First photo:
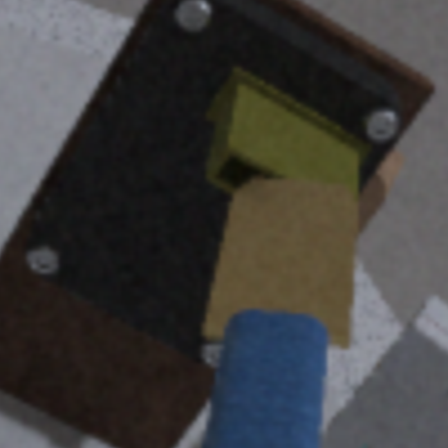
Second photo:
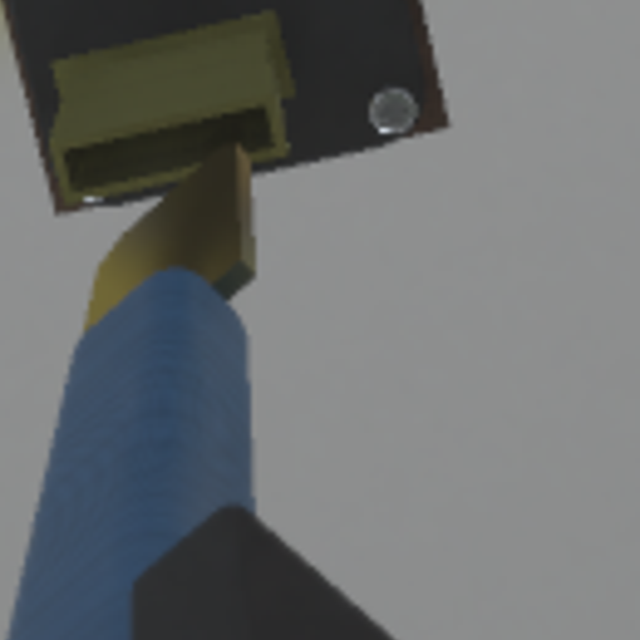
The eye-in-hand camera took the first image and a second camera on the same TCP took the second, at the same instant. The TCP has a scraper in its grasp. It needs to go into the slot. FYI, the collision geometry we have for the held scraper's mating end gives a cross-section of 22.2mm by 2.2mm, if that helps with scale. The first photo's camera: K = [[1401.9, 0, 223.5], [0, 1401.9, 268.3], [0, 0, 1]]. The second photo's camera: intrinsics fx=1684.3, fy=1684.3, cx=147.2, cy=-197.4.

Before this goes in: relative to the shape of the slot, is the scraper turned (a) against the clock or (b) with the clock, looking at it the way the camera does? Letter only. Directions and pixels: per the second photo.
a

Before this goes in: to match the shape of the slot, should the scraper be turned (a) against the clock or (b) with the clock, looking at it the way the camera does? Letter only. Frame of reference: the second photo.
b

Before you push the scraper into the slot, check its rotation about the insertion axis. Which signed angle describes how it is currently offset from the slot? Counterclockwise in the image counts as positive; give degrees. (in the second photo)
+29°

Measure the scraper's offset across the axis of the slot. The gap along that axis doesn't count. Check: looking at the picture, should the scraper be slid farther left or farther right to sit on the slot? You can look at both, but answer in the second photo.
Farther left

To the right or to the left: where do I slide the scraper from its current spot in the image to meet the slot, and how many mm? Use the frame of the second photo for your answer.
To the left, 1 mm

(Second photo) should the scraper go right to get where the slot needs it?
no

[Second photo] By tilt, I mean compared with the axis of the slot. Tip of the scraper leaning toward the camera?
No

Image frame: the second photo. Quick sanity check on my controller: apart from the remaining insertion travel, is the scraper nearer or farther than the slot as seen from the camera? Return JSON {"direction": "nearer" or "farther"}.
{"direction": "farther"}

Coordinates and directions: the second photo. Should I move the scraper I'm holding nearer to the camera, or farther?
I should move it nearer.

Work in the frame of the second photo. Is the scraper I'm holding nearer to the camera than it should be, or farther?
It's farther than it should be.
